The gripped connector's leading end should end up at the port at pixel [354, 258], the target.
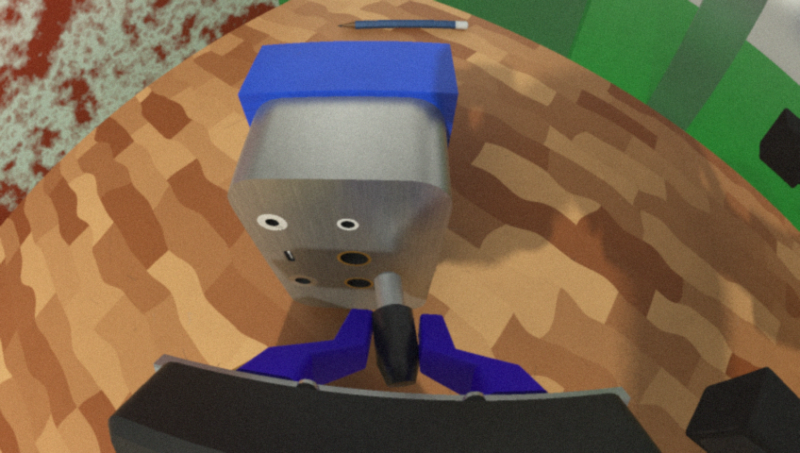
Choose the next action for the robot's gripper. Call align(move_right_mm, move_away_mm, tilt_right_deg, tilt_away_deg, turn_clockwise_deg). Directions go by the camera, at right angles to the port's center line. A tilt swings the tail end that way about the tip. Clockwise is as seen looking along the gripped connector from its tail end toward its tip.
align(-11.7, -1.9, -8, 5, 0)
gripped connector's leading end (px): (387, 276)
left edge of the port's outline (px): (340, 257)
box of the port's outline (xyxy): [340, 252, 368, 264]
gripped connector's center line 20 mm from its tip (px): (394, 330)
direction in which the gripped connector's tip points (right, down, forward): [-0.13, -0.81, 0.58]
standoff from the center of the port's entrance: 5.1 mm
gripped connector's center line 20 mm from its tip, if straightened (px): (385, 332)
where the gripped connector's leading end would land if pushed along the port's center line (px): (387, 262)
